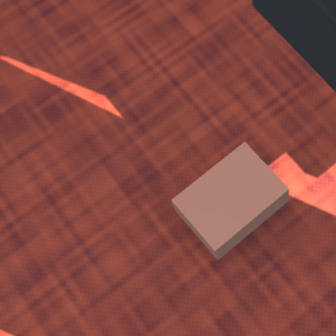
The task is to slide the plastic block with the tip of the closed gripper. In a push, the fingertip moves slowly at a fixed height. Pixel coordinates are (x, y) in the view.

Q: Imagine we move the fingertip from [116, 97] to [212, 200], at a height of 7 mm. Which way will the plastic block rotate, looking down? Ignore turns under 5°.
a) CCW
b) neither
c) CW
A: a
